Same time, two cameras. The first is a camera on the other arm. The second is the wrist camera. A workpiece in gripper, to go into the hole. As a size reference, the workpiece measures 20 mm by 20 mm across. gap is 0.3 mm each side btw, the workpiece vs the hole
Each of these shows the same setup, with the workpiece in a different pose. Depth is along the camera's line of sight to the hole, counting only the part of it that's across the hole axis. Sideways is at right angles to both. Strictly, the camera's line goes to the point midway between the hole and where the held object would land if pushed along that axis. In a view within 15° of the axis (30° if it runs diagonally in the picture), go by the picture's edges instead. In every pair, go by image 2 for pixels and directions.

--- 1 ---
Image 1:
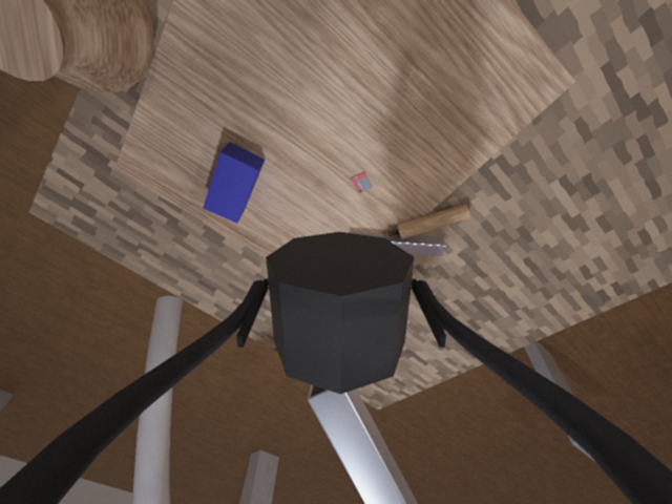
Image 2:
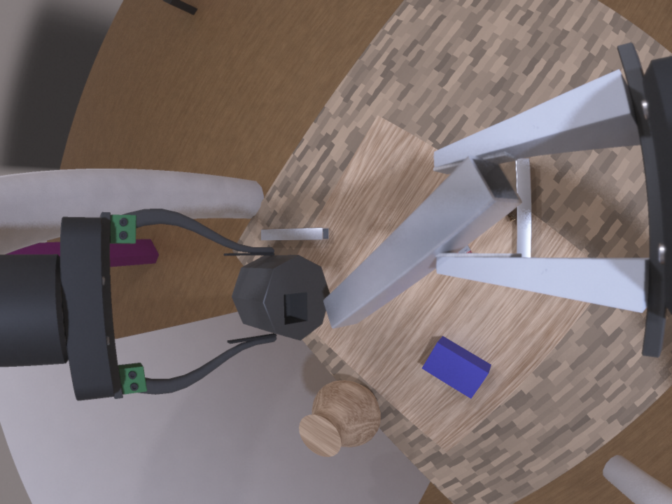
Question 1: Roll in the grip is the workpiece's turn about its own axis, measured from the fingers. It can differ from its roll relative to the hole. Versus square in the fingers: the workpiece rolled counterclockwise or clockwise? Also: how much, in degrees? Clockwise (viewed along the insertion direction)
5° counterclockwise
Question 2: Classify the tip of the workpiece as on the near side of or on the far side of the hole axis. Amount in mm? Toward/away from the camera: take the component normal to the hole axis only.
10.7 mm to the far side
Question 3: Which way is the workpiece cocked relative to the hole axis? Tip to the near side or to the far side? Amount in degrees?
24° to the far side
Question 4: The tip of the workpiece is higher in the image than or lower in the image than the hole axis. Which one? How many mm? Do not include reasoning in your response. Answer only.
2.3 mm higher
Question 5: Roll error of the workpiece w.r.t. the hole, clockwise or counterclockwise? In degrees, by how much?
0°

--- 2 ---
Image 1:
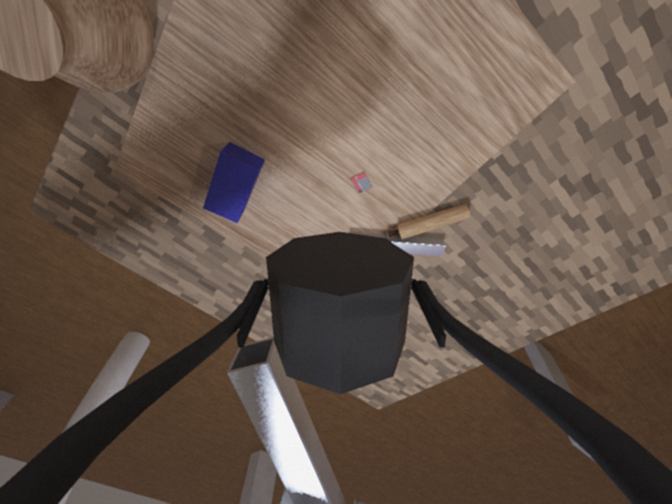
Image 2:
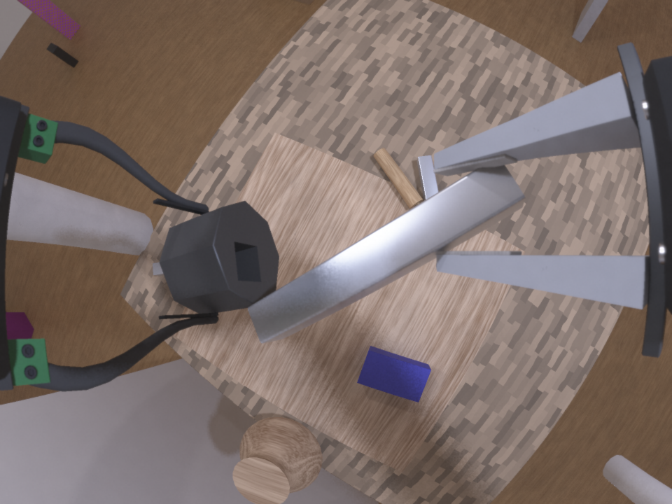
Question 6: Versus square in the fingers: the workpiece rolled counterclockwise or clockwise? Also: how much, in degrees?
5° clockwise
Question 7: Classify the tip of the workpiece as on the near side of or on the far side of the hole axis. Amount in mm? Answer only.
2.2 mm to the near side
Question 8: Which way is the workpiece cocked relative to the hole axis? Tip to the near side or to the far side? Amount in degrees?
2° to the far side
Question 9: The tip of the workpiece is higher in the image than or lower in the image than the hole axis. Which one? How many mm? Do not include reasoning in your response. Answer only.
33.8 mm lower
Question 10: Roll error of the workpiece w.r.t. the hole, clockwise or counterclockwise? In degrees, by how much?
0°

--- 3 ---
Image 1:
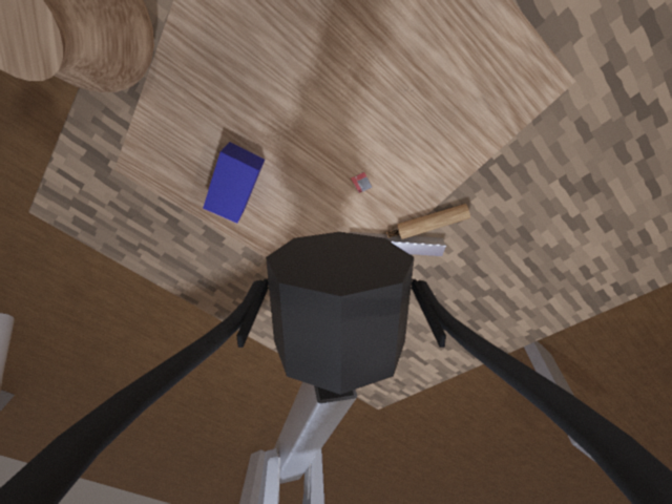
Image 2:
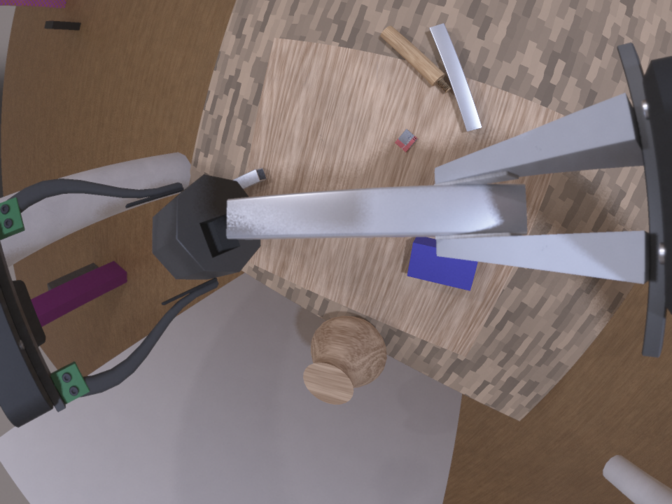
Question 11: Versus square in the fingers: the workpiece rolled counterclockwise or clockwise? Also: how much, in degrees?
0°
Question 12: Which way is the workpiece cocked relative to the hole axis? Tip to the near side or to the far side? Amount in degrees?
16° to the near side
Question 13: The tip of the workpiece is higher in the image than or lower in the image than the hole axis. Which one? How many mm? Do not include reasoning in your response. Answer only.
3.3 mm higher
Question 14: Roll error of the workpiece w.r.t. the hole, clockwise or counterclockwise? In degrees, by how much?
17° clockwise

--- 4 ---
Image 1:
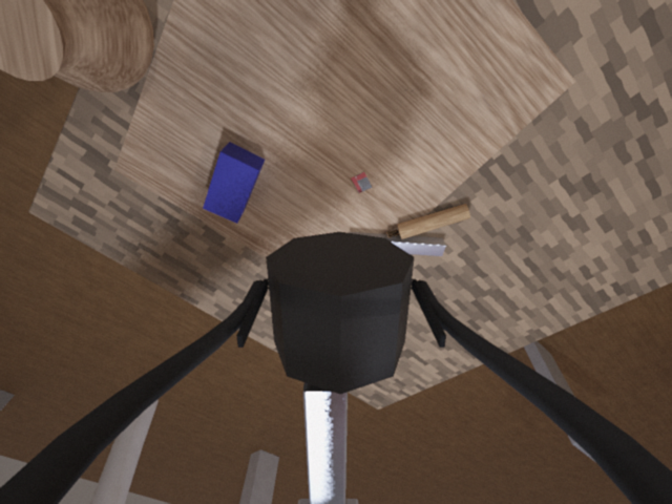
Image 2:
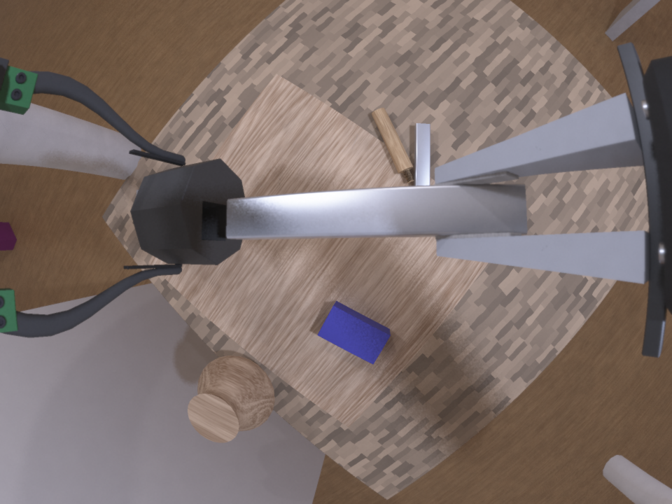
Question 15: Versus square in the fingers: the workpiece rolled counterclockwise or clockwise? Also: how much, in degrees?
0°
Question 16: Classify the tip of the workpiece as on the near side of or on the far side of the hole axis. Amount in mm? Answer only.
0.0 mm
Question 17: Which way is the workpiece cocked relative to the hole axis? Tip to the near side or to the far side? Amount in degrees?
0°
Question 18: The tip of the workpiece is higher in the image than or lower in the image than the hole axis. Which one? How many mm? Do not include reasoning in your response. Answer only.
0.0 mm
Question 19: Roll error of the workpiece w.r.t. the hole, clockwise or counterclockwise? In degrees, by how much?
0°

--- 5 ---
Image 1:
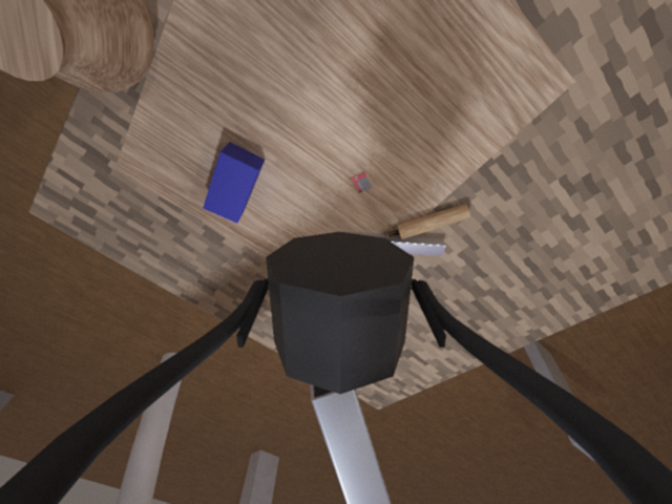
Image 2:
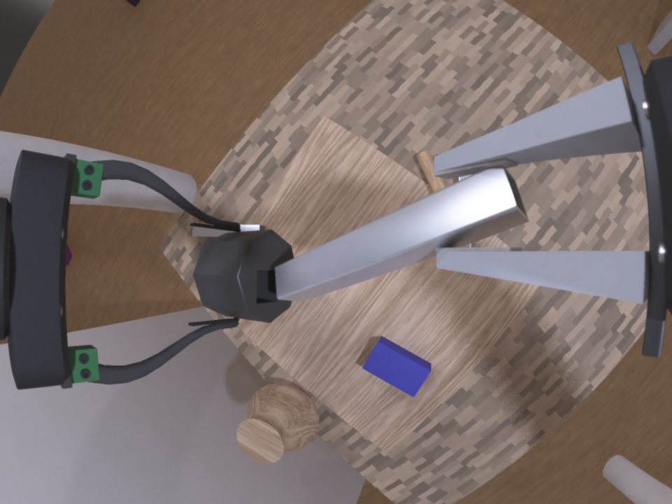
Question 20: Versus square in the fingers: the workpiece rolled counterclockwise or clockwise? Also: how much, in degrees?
10° clockwise
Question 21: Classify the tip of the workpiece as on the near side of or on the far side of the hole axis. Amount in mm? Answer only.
1.9 mm to the near side
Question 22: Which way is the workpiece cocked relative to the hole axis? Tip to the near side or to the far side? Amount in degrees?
15° to the far side
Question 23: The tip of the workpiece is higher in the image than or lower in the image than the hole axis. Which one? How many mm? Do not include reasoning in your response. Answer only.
2.1 mm higher
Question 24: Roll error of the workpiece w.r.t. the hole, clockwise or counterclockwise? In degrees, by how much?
9° clockwise

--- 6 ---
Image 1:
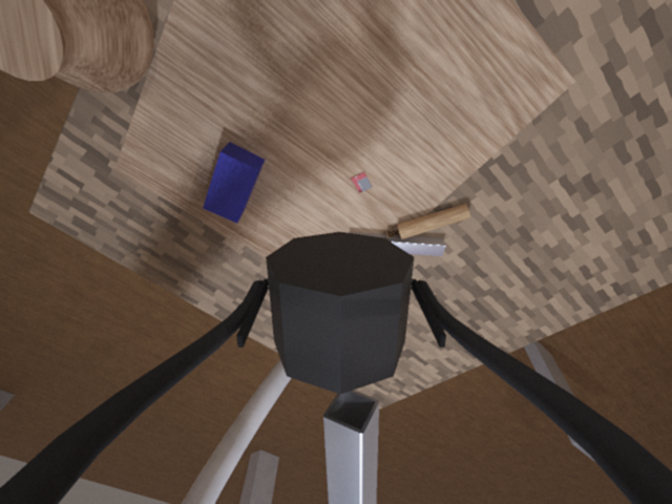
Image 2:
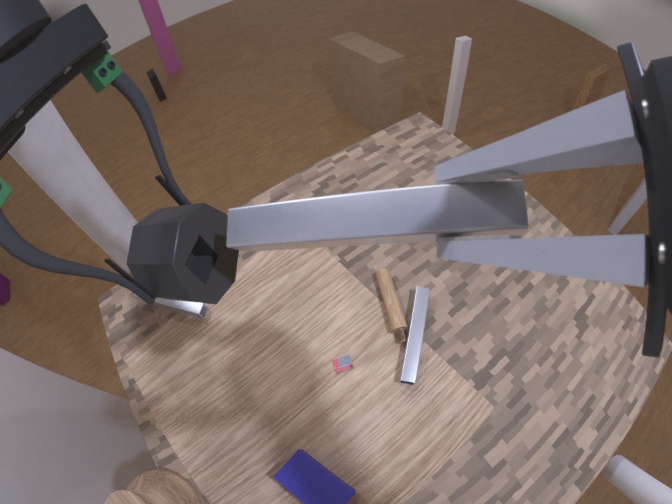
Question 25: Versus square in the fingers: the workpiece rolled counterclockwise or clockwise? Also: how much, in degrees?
7° clockwise
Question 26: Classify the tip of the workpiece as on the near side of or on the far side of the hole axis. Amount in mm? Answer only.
0.4 mm to the near side
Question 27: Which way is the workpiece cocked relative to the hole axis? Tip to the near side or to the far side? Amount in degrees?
0°
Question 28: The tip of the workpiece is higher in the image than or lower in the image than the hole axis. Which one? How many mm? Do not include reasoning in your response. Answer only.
15.4 mm higher
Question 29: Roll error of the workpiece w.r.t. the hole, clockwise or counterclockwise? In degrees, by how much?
28° counterclockwise
